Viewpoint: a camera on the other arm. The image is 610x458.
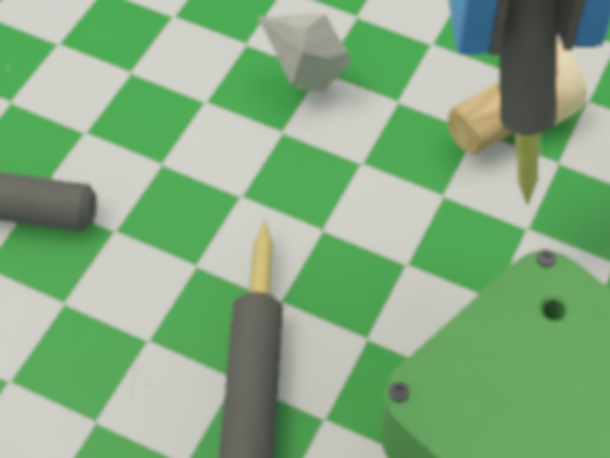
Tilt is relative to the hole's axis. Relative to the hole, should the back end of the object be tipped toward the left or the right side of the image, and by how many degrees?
Toward the right side, 10.8 degrees

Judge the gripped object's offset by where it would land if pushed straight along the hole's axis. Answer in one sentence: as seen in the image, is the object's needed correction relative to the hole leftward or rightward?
Its needed correction is rightward.

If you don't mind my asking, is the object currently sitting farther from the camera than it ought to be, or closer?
farther

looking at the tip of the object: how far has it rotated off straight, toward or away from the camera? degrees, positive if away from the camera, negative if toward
-11.7°
